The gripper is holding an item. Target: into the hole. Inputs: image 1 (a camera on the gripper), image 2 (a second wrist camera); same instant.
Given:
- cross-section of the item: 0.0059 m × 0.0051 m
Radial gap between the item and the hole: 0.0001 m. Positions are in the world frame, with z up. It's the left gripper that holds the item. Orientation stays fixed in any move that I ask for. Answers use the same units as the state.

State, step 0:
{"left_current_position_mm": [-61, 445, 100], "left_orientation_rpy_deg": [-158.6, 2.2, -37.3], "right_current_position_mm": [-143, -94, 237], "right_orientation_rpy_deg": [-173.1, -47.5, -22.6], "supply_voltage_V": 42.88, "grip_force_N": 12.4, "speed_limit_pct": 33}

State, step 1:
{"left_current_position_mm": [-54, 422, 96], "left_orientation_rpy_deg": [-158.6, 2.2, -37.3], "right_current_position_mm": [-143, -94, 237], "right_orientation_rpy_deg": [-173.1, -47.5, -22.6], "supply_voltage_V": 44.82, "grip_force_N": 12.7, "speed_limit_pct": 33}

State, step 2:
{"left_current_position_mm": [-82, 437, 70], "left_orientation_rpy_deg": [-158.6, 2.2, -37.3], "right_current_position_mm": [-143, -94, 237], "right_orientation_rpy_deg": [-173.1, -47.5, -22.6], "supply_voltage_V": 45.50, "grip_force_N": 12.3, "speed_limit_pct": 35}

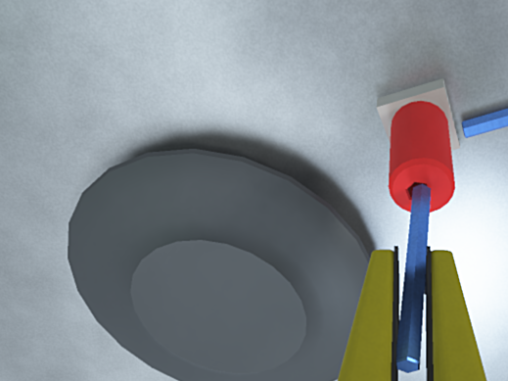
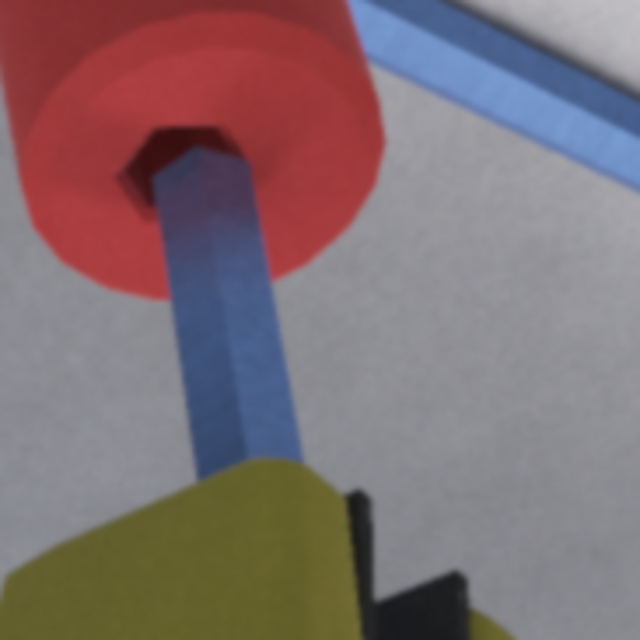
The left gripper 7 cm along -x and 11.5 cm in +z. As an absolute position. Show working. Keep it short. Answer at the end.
Now at [-82, 437, 70]
Move by [-70, 0, 115]
x: -82 - 70 = -152
y: 437 + 0 = 437
z: 70 + 115 = 185
Answer: [-152, 437, 185]

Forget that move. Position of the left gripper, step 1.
[-54, 422, 96]
